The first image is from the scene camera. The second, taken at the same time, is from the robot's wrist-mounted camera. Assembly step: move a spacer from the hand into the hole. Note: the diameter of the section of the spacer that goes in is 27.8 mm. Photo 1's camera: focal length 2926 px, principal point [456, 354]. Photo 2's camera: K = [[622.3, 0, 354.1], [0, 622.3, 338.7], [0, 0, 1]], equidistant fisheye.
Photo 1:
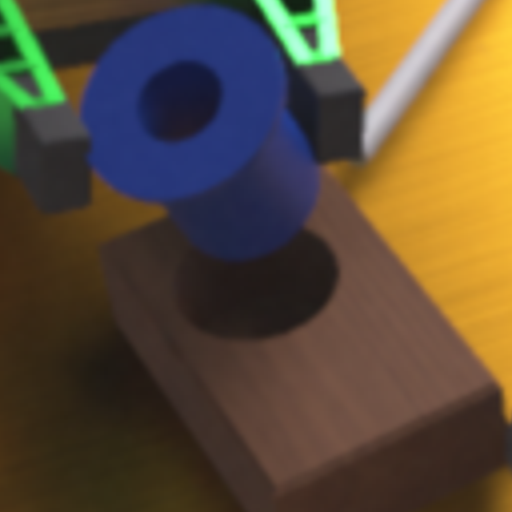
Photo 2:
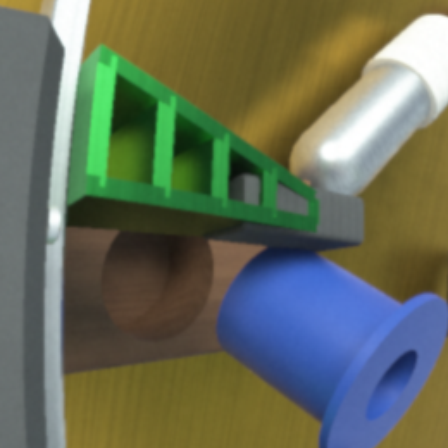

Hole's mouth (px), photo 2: [160, 276]
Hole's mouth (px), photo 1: [256, 279]
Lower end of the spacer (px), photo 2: [265, 299]
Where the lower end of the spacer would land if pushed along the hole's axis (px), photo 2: [185, 278]

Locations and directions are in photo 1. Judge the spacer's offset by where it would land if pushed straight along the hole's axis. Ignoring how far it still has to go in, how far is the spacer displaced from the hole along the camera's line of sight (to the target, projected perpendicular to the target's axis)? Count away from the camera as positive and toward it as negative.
-7 mm

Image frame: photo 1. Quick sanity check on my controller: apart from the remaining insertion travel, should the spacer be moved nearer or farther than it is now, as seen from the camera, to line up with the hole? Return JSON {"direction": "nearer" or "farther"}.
{"direction": "farther"}
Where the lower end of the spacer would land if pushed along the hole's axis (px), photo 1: [269, 304]
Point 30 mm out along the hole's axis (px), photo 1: [234, 164]

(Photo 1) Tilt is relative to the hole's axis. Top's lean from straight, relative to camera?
15° toward the camera.

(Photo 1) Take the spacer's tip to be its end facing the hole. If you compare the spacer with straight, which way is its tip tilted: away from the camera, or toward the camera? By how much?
Away from the camera, 15 degrees
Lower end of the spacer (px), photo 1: [248, 190]
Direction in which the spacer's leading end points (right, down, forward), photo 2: [-0.77, -0.51, 0.39]
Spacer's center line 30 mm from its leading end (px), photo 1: [187, 111]

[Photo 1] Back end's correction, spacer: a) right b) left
a

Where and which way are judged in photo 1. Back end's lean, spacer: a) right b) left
b
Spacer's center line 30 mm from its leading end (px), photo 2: [377, 375]
